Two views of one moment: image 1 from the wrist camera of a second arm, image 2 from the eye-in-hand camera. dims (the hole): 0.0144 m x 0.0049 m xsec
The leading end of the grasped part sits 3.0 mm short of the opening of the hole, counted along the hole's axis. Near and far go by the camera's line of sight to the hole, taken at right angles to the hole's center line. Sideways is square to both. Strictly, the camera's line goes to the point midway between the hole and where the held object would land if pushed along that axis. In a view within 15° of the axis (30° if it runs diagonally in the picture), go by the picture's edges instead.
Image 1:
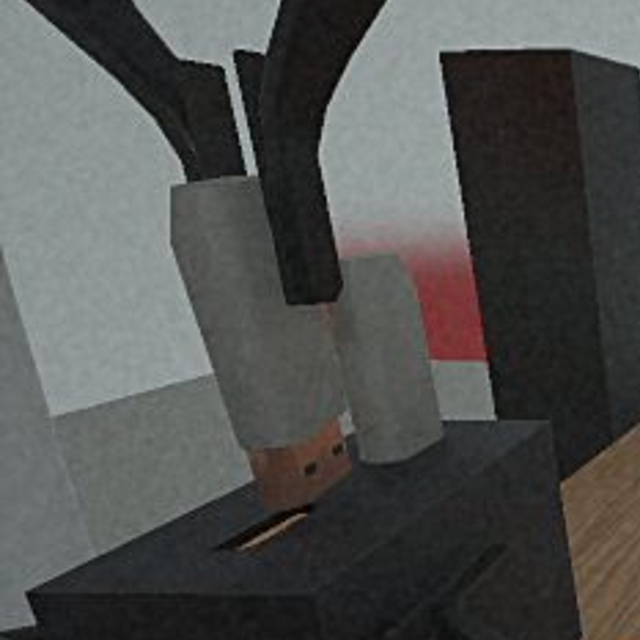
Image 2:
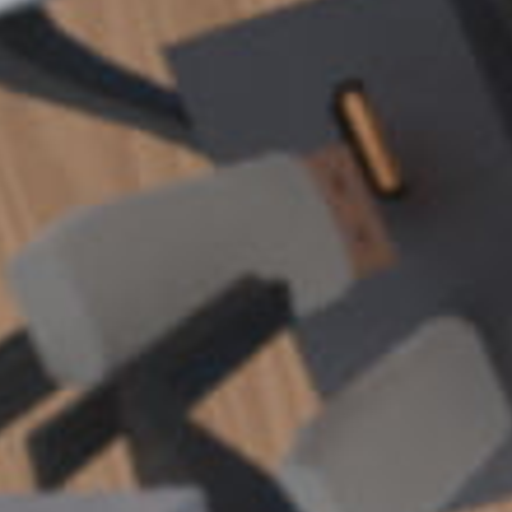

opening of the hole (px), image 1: (271, 525)
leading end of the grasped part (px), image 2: (356, 208)
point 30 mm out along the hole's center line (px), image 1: (208, 299)
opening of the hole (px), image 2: (366, 143)
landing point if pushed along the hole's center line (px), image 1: (321, 506)
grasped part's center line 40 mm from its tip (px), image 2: (64, 314)
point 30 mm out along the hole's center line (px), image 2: (193, 226)

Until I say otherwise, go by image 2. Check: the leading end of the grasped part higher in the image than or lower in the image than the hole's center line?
lower

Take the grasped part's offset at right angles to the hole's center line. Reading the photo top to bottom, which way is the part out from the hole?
Toward the bottom
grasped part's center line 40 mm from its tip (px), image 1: (226, 188)
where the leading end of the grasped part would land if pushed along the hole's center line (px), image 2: (369, 200)

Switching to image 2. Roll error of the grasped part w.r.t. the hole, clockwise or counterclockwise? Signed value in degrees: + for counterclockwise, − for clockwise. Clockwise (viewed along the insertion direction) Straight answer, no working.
3

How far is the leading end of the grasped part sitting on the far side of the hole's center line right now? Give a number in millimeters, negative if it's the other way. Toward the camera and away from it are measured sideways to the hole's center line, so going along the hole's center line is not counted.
3.3

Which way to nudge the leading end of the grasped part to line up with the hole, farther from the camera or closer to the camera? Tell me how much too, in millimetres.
closer, 3.3 mm
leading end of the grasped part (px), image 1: (316, 486)

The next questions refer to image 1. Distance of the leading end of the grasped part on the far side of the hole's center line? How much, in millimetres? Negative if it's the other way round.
3.3
